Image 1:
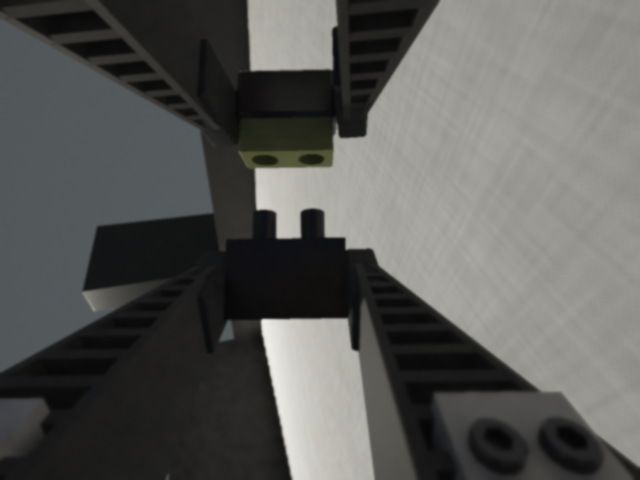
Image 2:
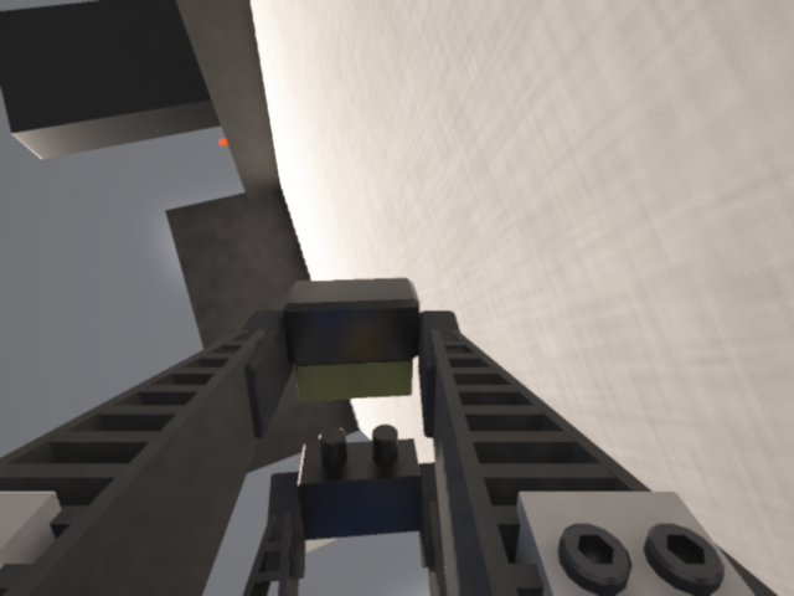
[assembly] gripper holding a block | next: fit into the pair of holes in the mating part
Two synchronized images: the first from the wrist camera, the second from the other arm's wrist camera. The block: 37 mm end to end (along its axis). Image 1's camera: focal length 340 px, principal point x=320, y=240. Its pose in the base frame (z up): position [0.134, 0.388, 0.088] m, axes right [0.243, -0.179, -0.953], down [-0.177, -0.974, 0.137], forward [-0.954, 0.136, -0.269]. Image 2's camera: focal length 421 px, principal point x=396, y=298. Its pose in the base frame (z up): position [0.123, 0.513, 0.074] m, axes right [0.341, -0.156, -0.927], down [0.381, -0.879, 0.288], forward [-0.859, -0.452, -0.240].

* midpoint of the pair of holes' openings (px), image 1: x=288, y=160
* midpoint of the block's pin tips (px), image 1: x=288, y=211
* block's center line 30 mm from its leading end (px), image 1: x=288, y=298
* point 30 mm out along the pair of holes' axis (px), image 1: x=288, y=241
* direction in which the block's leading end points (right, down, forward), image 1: [-0.02, -0.98, 0.18]
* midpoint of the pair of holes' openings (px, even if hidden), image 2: x=356, y=383
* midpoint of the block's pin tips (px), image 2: x=358, y=433
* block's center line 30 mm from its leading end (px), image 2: x=361, y=500
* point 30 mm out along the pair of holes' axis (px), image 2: x=359, y=459
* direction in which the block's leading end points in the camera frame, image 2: [0.00, -0.91, -0.40]
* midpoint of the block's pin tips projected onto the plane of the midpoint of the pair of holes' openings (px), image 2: x=356, y=383
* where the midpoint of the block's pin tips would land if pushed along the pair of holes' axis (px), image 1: x=288, y=159
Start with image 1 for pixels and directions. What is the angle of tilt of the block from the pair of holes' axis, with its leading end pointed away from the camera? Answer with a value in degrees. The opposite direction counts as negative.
0
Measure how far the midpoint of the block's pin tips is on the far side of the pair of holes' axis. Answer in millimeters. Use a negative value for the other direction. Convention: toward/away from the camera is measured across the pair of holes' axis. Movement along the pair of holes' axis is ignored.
0.0
